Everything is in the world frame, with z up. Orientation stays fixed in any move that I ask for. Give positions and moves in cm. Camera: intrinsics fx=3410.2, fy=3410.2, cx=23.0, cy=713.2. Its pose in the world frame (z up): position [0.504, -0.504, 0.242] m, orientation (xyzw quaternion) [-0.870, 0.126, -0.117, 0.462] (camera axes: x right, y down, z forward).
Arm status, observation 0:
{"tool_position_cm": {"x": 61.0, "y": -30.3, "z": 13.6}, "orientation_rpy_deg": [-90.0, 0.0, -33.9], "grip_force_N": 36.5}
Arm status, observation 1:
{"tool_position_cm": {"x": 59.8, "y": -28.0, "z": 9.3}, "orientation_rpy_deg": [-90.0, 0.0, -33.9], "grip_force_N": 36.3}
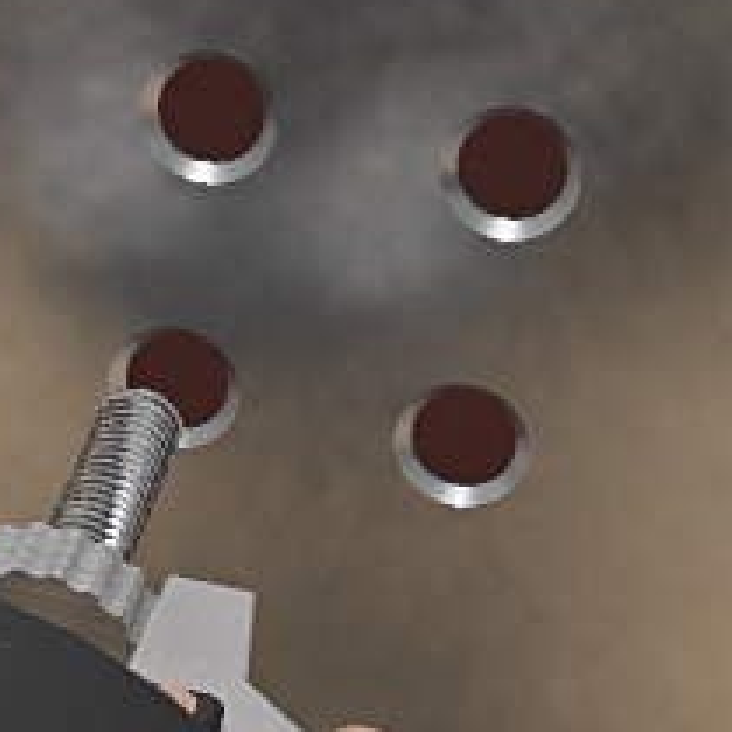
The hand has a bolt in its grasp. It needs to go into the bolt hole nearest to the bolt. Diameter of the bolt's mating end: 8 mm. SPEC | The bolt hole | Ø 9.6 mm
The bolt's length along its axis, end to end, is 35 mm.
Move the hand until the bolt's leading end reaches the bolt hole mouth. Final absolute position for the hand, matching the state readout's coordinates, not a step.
{"x": 60.2, "y": -27.8, "z": 9.5}
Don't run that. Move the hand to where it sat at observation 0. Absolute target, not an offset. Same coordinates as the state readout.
{"x": 61.0, "y": -30.3, "z": 13.6}
